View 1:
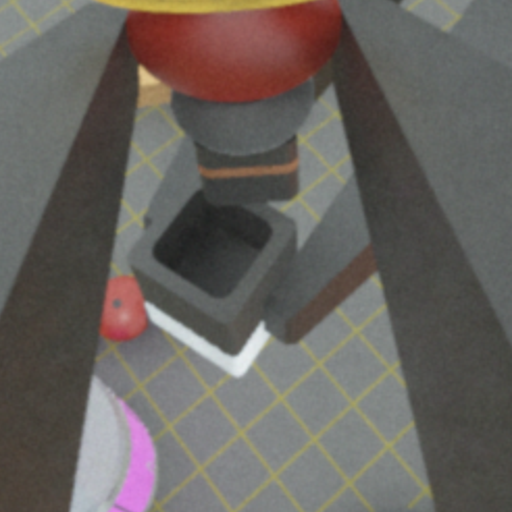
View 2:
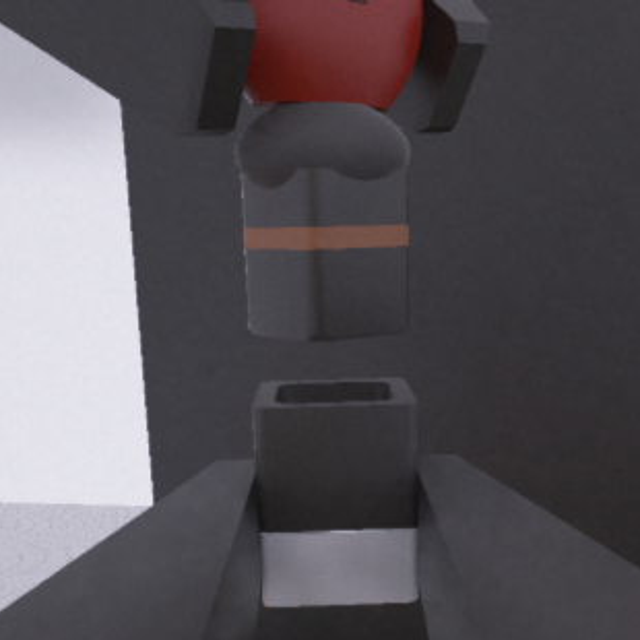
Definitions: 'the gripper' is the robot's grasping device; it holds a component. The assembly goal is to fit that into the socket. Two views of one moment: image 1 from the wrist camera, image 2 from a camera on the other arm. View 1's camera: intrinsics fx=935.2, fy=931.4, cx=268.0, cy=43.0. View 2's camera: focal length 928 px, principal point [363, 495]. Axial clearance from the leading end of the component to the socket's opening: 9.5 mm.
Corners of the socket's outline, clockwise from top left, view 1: [201, 182], [278, 227], [223, 304], [145, 254]
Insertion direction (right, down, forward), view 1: [0.04, 0.59, 0.80]
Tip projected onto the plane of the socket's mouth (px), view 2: [331, 407]
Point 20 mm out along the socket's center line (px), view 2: [329, 243]
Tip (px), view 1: [250, 163]
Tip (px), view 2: [328, 332]
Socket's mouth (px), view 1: [212, 241]
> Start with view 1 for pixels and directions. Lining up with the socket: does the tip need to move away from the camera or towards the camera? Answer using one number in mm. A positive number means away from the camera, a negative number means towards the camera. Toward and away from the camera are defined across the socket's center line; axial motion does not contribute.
-8
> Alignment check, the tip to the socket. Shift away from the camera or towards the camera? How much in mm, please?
8 mm towards
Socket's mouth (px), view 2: [333, 391]
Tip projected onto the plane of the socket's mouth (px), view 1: [253, 190]
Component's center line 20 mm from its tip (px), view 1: [242, 98]
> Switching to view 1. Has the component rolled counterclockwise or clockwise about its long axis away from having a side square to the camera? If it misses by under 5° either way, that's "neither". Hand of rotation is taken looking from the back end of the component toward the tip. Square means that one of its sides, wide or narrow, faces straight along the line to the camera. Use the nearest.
neither
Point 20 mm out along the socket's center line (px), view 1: [200, 185]
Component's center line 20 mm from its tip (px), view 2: [323, 162]
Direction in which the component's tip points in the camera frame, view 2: [0.02, 0.96, 0.28]
